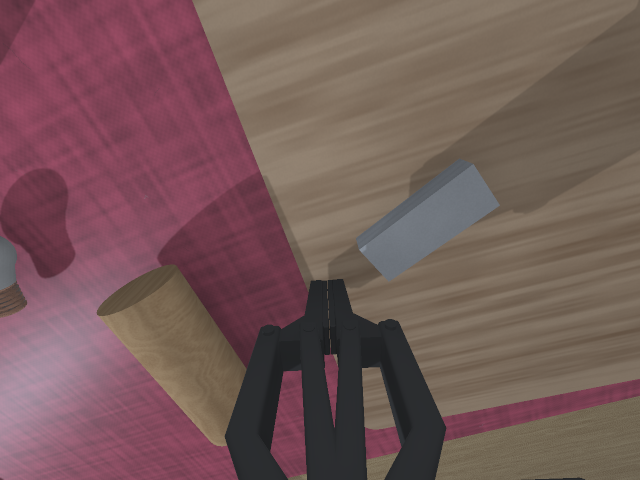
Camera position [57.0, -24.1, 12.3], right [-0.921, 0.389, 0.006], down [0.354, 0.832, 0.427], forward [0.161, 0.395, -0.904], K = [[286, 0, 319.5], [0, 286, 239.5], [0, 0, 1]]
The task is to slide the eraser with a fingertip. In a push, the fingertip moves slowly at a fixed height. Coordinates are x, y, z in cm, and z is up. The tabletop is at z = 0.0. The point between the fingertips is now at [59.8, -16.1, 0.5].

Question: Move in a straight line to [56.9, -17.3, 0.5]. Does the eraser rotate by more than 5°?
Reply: No.

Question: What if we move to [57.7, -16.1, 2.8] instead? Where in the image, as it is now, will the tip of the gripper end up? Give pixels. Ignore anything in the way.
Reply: [377, 309]

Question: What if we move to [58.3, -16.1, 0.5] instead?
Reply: [355, 283]
